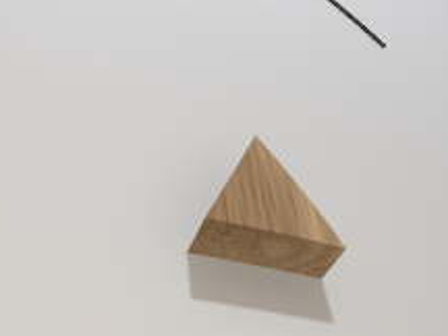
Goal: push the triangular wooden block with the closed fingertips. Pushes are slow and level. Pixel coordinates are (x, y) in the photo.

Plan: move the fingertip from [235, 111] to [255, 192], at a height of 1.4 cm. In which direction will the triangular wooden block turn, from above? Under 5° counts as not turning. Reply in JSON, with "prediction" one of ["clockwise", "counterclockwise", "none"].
{"prediction": "none"}
